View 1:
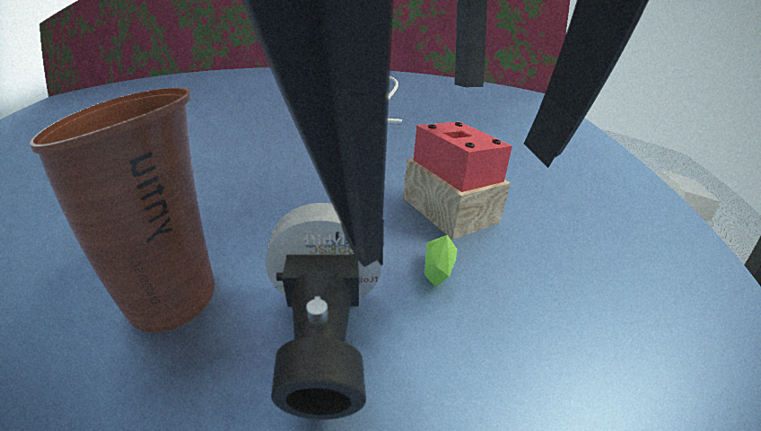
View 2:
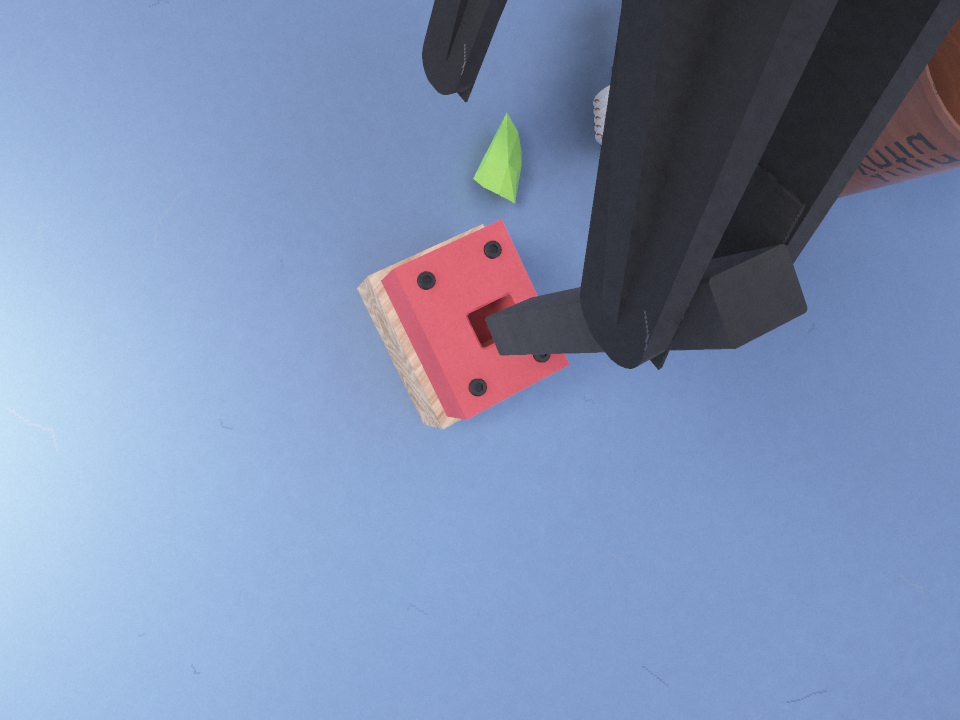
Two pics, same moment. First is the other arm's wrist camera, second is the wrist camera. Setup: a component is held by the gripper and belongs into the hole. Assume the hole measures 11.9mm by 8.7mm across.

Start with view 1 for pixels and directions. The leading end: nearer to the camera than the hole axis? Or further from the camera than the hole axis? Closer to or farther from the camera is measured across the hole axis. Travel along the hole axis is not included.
further

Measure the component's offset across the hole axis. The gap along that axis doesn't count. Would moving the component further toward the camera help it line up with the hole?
Yes

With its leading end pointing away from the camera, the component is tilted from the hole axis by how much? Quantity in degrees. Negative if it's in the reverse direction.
-1

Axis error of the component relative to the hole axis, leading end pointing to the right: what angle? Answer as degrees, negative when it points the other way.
+4

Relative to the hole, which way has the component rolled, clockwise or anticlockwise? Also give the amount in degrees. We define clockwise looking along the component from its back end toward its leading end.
clockwise, 3 degrees

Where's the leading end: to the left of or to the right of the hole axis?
right

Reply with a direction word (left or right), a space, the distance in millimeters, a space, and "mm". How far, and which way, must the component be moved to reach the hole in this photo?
left 2 mm
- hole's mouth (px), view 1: (457, 134)
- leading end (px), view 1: (468, 85)
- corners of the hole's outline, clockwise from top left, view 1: (441, 132), (460, 130), (472, 135), (453, 138)
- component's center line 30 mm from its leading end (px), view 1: (471, 22)
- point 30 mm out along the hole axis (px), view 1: (465, 71)
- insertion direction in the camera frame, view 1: [-0.05, 0.85, 0.53]
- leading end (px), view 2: (516, 326)
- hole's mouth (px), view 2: (497, 320)
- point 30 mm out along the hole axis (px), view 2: (545, 306)
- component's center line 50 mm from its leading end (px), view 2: (663, 307)
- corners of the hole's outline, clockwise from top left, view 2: (467, 314), (510, 293), (526, 326), (483, 348)
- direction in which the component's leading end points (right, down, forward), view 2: [-0.34, 0.00, 0.94]
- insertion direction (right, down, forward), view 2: [-0.28, 0.04, 0.96]
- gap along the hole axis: 23 mm
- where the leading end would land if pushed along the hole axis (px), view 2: (483, 334)
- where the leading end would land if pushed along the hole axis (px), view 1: (462, 132)
